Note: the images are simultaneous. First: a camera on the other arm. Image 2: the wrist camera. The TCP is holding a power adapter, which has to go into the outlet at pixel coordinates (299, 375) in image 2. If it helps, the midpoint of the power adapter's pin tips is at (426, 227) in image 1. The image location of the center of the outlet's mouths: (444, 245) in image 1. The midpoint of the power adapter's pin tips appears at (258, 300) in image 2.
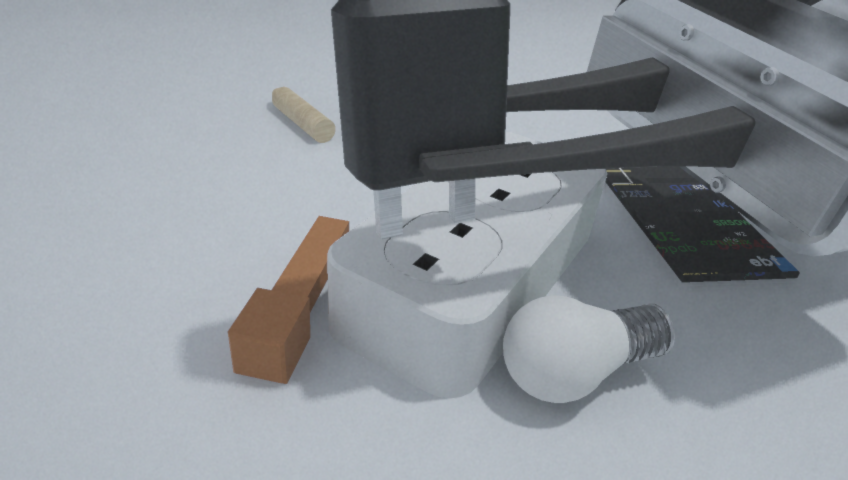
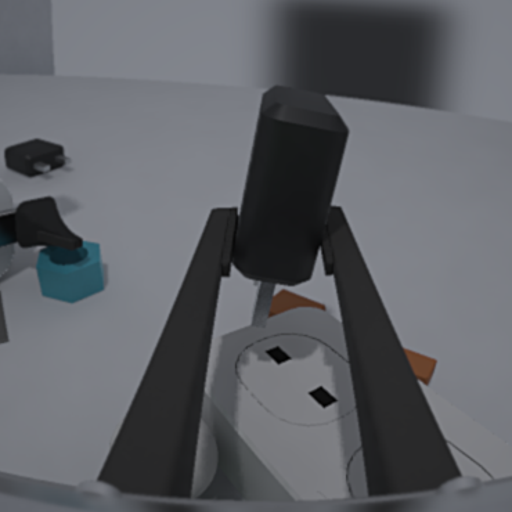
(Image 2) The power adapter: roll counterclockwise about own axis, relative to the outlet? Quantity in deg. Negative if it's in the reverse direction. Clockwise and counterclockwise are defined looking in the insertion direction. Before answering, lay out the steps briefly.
Across its tip, its midline runs from (252, 299) to (265, 301)
Matched to the outlet, that would run from (253, 301) to (264, 299)
So it's rolled about 35° clockwise
Answer: -35

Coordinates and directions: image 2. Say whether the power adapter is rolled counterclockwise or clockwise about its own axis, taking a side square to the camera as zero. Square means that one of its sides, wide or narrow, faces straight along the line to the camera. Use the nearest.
Counterclockwise

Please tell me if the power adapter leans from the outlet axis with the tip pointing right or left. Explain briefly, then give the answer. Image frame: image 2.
Tip at (258, 300)
50 mm back along its center line: (294, 139)
If it were straight, that would be at (263, 137)
The difference has a component of 31.4 px right
At about 3.88 px/mm, that's 31.4 / 3.88 = 8.1 mm
Its tail end leans asin(8.1 / 50) = 9° that way, so its tip points left
Answer: Left

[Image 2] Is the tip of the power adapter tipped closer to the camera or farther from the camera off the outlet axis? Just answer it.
Closer

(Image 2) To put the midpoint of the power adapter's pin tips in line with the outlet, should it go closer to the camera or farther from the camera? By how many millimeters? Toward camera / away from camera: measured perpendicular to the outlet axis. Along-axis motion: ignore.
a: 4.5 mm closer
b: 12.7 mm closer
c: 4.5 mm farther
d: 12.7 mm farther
b

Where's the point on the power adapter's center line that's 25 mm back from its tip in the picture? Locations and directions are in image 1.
(424, 141)

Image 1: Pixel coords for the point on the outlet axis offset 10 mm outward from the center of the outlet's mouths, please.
(447, 219)

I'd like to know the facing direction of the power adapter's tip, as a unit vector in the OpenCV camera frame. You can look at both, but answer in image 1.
[0.02, 0.89, 0.46]

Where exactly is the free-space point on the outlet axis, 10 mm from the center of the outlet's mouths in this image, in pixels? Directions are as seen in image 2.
(301, 350)

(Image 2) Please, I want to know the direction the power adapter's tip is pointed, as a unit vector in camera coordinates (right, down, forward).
[-0.19, 0.92, 0.34]

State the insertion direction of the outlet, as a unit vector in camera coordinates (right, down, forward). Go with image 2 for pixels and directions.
[-0.03, 0.92, 0.38]

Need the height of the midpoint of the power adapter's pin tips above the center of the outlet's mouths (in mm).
17.8

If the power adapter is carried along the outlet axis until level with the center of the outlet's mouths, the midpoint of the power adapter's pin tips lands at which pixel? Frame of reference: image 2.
(257, 345)

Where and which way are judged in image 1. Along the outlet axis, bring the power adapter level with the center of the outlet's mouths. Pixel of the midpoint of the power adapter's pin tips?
(421, 277)

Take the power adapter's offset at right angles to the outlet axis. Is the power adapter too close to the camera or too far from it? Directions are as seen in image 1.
Too close

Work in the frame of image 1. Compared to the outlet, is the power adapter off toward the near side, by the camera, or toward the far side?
Toward the near side, 17.5 mm.
